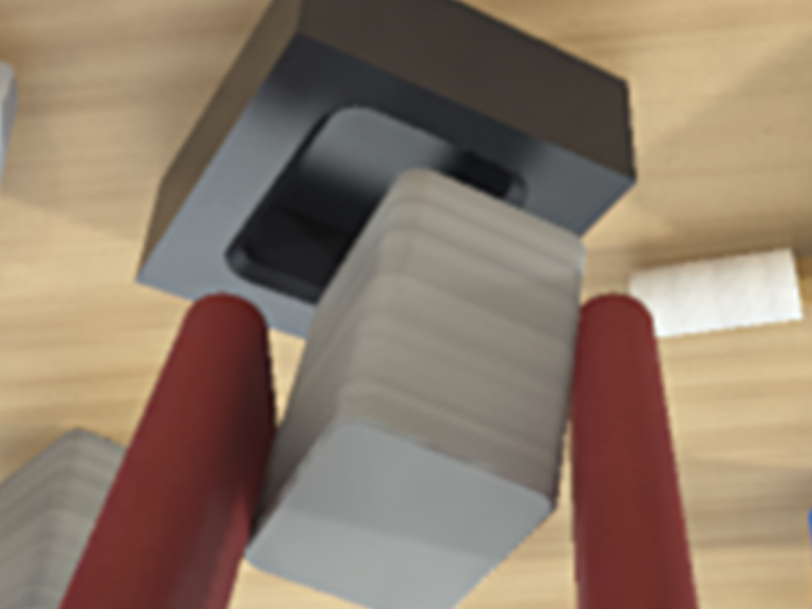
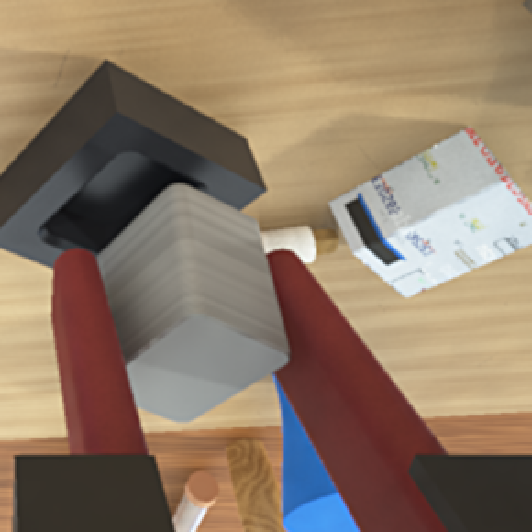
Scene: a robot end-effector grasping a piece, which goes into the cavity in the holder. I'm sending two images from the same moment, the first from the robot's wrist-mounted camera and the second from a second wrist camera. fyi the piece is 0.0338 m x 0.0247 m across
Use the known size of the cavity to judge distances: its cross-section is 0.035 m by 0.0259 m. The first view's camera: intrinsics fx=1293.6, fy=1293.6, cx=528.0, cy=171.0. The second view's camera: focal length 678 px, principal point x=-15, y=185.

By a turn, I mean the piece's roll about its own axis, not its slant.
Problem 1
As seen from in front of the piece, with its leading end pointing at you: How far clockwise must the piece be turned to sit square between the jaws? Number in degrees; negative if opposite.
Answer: 27
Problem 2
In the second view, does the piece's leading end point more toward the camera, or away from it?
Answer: away
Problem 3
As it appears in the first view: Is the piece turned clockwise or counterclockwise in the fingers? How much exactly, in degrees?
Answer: 27° clockwise
